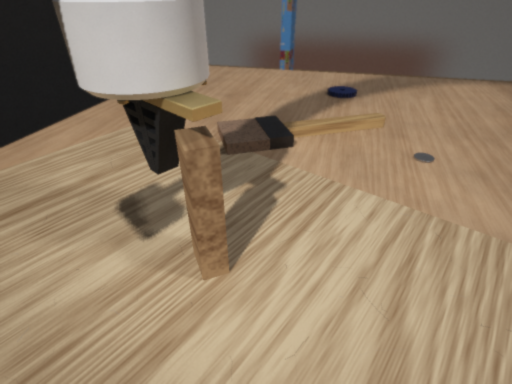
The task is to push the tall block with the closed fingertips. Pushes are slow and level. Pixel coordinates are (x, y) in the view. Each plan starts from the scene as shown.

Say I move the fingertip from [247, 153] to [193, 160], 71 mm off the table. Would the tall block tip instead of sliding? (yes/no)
yes

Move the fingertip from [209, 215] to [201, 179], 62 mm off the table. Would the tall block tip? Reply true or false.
true

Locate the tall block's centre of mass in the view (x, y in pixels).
[204, 207]
